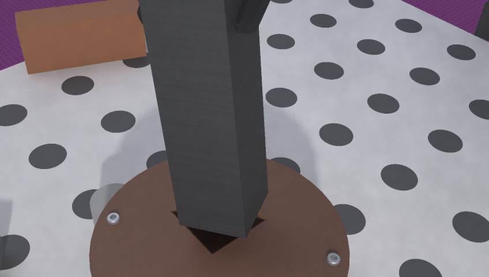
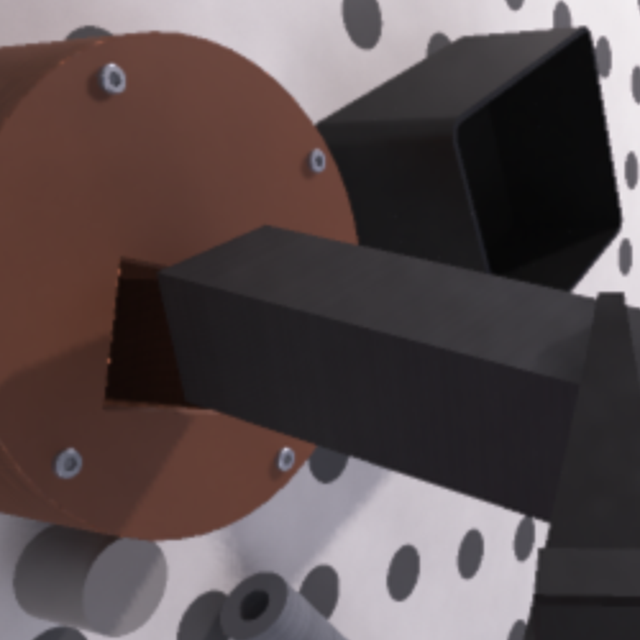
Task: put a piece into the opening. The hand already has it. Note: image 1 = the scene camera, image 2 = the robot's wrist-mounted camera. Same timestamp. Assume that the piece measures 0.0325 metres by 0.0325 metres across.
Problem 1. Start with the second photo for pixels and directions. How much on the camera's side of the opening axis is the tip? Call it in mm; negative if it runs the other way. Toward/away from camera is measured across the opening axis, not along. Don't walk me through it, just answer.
-2.8

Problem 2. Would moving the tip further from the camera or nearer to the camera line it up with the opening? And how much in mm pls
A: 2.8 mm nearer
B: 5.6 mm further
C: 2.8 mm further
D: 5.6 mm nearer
A

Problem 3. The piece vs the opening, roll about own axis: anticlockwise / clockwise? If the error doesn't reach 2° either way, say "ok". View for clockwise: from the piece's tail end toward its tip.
anticlockwise

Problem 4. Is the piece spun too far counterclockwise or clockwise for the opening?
Counterclockwise

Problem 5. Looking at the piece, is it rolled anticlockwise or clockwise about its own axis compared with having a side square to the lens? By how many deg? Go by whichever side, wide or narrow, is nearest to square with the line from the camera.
35° anticlockwise

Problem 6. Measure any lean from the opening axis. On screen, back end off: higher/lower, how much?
Lower, 9°

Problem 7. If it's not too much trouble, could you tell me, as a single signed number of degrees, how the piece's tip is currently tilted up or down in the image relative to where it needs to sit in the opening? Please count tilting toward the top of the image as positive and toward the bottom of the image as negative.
+9°

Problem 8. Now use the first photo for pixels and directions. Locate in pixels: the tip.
(225, 208)

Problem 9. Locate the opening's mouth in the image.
(218, 214)

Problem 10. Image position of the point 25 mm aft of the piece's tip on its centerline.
(220, 166)

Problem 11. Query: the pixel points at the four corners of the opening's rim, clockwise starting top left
(172, 210), (223, 180), (264, 218), (212, 252)

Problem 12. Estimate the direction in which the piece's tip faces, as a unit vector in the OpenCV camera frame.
[0.07, 0.81, 0.58]

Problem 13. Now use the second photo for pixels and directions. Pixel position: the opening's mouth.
(172, 340)

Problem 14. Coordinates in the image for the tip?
(226, 311)

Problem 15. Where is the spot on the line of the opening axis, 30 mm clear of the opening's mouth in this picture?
(269, 347)

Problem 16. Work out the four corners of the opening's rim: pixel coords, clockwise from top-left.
(123, 261), (230, 282), (217, 410), (106, 405)

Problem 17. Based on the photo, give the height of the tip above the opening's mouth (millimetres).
13.7

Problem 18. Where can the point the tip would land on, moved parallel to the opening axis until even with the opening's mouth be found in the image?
(184, 308)

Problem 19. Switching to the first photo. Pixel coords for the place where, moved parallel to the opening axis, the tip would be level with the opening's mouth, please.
(224, 226)

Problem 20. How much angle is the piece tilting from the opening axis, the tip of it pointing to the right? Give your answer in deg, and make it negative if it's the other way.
+6

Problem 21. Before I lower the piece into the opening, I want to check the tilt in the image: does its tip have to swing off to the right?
No
